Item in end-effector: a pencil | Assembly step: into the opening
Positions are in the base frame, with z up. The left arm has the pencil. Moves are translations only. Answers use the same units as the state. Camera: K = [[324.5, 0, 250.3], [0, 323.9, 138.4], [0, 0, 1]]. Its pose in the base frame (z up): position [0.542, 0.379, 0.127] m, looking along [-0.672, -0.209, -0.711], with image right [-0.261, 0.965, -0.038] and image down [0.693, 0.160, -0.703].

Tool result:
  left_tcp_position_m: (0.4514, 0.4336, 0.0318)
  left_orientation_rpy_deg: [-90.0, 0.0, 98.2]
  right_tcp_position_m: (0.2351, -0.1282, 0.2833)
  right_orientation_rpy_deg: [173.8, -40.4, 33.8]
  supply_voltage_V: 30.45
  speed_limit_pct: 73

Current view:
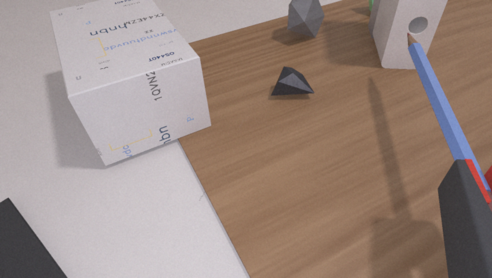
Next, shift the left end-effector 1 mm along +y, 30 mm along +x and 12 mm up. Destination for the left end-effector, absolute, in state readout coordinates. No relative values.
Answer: (0.4814, 0.4346, 0.0438)
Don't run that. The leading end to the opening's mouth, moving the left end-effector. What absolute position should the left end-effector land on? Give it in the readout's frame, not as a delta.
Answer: (0.4394, 0.4403, 0.0313)
